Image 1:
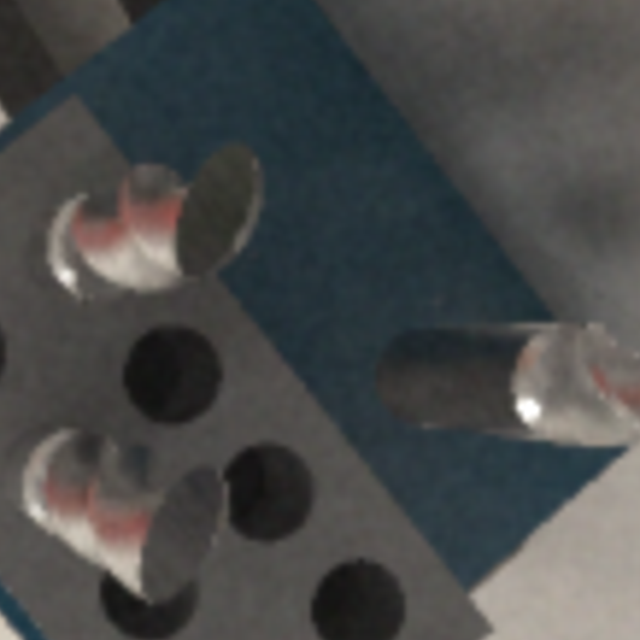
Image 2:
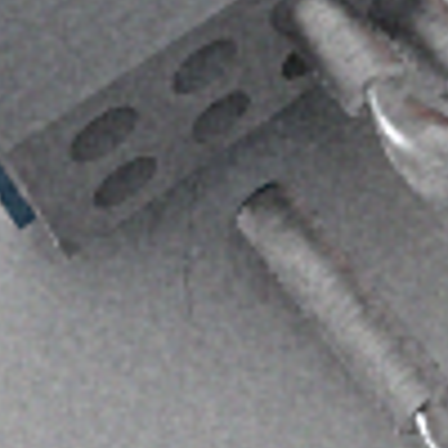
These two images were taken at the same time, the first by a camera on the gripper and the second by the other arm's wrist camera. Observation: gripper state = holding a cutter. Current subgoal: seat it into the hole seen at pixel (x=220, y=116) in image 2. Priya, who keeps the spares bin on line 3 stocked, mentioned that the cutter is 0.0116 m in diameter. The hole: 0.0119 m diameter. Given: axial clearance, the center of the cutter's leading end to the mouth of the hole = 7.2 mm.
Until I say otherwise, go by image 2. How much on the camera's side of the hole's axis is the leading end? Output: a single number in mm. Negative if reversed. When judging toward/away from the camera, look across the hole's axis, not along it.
-21.5
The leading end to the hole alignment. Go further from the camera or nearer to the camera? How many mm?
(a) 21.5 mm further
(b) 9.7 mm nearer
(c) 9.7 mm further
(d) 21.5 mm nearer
d
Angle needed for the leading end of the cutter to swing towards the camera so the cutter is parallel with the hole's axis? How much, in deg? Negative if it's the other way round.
-0.5
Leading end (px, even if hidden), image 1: x=419, y=377
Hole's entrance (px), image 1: x=266, y=492
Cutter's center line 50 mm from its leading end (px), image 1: x=585, y=383
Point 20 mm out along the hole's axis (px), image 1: x=308, y=505
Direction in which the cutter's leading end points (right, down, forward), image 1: [-0.24, 0.00, 0.97]
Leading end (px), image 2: x=261, y=199
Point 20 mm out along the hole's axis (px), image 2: x=291, y=205
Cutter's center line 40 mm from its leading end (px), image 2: x=401, y=378
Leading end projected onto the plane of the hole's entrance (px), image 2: x=237, y=169
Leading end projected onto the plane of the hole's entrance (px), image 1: x=401, y=376
